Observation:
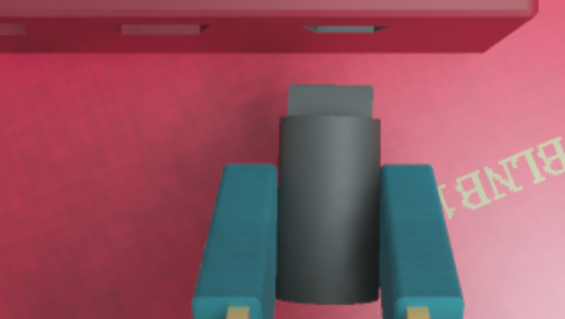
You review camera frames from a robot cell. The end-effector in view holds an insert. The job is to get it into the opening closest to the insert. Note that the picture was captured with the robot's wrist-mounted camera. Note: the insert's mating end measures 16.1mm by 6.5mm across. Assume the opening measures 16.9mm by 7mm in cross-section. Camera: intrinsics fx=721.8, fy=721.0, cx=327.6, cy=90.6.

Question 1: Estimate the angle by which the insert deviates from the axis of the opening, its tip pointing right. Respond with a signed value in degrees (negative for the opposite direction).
1
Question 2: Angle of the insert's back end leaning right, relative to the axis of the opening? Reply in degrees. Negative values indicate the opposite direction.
-1
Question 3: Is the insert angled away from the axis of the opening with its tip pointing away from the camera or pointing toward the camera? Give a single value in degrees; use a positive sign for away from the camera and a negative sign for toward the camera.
0
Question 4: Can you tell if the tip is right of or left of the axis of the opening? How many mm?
2.9 mm left
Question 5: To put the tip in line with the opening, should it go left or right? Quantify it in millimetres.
2.9 mm right
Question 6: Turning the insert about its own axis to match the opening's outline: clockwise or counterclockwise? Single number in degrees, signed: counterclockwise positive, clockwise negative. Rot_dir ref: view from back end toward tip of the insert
0
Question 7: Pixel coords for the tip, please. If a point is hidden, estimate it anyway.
[331, 86]
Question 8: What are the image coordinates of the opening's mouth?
[345, 29]
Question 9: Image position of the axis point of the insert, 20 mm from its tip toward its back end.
[328, 189]
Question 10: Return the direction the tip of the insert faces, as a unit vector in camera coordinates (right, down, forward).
[0.02, -0.99, 0.10]
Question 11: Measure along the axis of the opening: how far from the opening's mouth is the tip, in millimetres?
11.4 mm
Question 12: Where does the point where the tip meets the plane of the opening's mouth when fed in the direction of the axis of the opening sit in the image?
[330, 28]
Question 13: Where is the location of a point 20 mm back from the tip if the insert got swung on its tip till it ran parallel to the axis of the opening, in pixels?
[331, 189]
